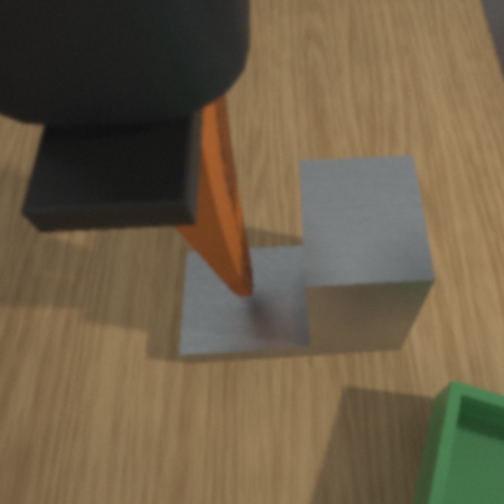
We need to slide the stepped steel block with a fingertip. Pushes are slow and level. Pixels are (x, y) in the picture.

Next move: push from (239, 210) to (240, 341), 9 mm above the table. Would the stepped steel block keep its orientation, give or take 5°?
No.
